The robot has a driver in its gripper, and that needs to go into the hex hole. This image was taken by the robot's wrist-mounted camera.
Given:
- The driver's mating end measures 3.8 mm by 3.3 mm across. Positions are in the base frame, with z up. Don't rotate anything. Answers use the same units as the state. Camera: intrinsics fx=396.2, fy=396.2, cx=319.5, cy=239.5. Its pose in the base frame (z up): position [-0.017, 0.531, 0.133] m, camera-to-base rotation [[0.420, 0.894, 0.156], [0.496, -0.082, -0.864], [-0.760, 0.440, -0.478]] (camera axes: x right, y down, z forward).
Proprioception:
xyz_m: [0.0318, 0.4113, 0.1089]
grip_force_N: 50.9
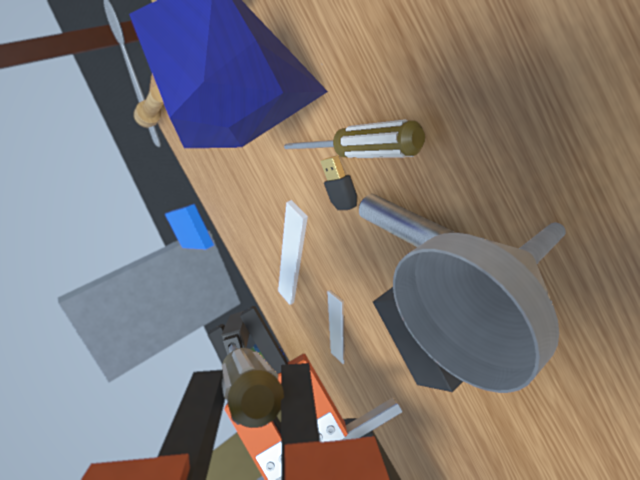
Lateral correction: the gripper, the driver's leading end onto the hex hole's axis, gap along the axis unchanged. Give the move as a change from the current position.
[0.0017, -0.0011, 0.0020]

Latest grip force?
50.9 N
